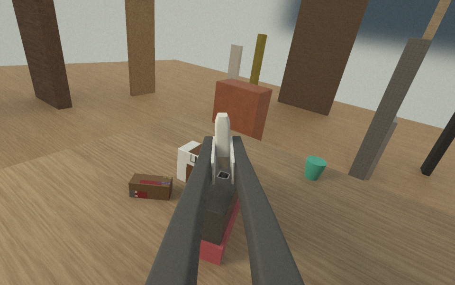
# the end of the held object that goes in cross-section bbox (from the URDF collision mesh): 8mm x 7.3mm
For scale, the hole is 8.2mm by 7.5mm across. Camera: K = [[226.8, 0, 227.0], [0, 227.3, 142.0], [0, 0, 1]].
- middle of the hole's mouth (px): [223, 175]
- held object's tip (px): [222, 166]
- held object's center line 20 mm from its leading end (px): [222, 143]
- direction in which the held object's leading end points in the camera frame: [0.00, 0.90, 0.44]
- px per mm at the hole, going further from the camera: 0.7
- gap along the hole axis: 10 mm
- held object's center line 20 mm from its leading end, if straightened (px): [226, 144]
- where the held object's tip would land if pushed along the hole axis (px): [221, 176]
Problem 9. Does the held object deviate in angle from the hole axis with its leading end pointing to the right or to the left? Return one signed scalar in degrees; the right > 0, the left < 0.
8
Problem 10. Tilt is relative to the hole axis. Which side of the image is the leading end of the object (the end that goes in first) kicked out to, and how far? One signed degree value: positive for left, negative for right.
-8°
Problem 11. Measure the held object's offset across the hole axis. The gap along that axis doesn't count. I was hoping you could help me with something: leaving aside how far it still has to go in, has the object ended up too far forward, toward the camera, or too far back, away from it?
forward
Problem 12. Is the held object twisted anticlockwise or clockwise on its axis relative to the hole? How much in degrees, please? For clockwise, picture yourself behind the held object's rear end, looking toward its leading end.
Hard to tell from this view: probably between 12° anticlockwise and 53° anticlockwise. I'd look again from closer, or from another side.
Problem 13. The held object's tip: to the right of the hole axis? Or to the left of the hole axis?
left
